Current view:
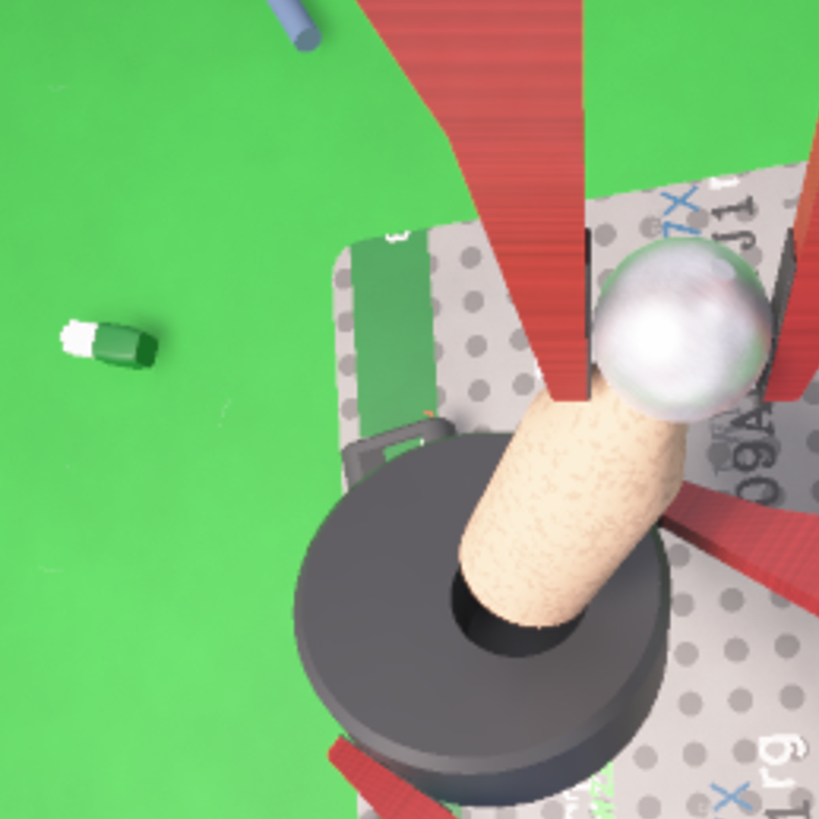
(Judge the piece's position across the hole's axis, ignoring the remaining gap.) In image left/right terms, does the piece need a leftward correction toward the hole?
Yes

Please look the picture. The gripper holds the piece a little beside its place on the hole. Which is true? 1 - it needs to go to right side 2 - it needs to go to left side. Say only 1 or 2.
2

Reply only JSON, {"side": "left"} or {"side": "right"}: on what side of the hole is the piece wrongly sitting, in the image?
{"side": "right"}

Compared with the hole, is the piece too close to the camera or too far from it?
Too close

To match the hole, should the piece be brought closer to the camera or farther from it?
Farther

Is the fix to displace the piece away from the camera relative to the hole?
Yes

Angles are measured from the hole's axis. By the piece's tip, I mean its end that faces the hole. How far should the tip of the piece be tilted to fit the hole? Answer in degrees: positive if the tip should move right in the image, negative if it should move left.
+22°

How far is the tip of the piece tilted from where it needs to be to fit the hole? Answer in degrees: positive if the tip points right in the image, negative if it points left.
-22°
